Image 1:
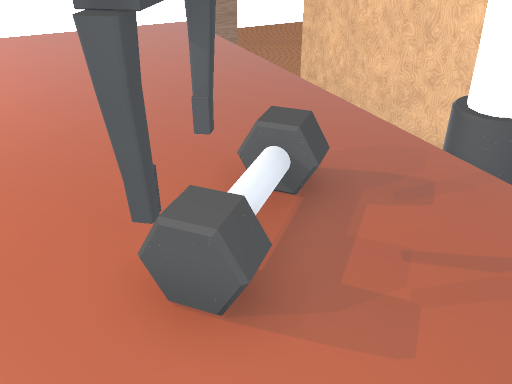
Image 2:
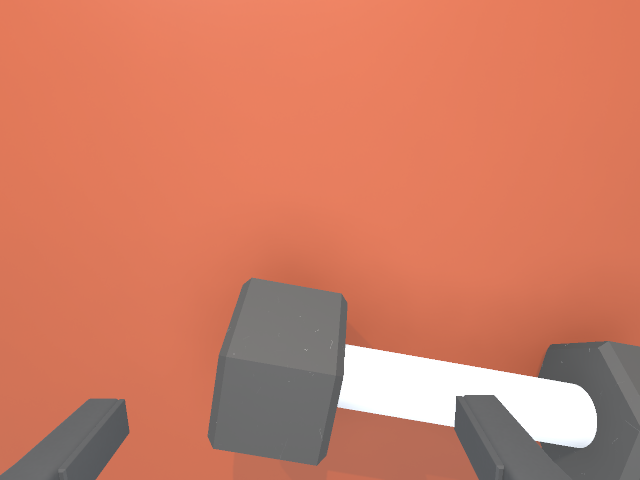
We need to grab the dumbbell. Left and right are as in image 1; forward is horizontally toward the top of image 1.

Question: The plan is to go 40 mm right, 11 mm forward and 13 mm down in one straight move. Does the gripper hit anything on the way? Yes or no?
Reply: No
